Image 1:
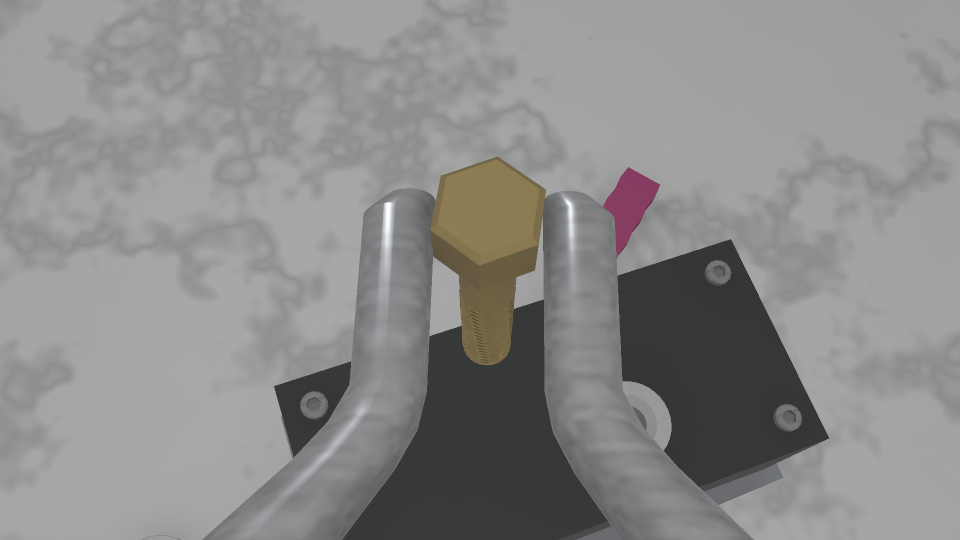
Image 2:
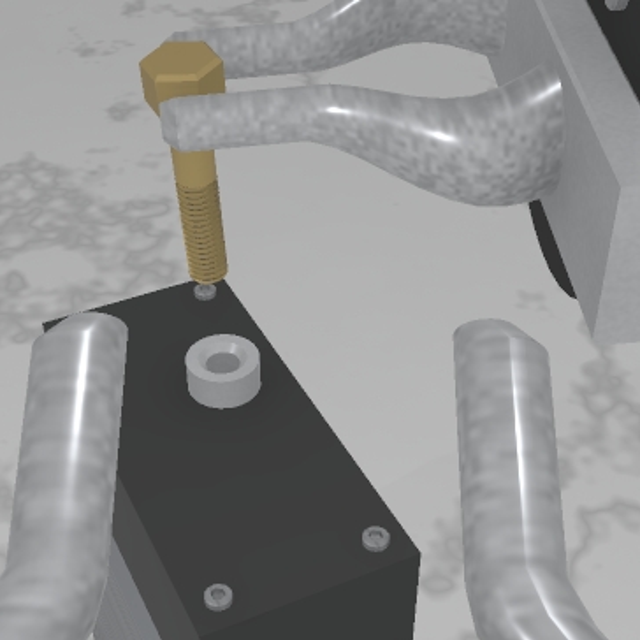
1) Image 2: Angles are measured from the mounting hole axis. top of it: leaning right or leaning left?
left
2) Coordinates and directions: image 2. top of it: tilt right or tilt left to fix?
right
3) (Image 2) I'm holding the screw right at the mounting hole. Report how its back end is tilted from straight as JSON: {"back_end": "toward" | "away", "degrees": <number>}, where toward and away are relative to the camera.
{"back_end": "toward", "degrees": 3}
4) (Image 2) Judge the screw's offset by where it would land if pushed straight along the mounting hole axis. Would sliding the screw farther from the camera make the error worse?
No
